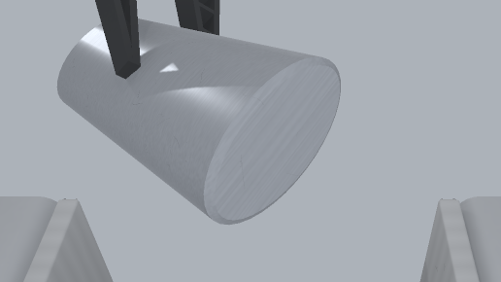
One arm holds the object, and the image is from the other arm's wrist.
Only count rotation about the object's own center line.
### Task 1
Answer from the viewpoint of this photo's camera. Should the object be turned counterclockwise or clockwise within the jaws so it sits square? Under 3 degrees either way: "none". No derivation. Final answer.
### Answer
counterclockwise
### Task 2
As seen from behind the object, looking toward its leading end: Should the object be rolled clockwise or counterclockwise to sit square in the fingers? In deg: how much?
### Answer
clockwise, 17.3 degrees
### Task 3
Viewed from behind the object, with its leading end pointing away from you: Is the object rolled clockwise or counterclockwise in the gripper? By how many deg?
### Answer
counterclockwise, 17.3 degrees
